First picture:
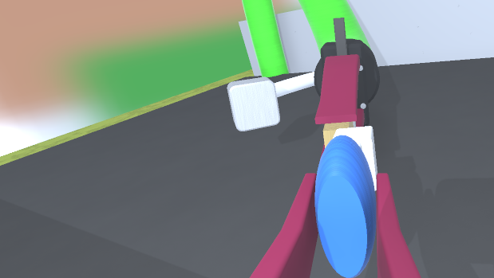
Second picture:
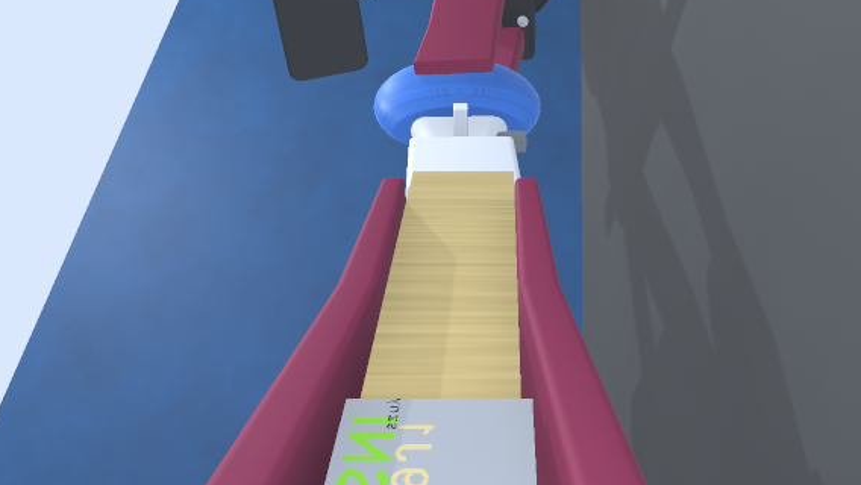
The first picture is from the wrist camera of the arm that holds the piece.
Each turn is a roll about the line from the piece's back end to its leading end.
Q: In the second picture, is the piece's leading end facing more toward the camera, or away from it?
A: toward
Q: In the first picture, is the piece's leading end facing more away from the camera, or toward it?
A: away
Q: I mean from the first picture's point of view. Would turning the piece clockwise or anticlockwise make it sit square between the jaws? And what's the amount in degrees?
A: 6° clockwise
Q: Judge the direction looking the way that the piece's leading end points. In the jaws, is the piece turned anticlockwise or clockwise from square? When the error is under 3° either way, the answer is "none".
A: anticlockwise
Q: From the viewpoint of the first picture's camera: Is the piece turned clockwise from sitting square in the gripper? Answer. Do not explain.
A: no
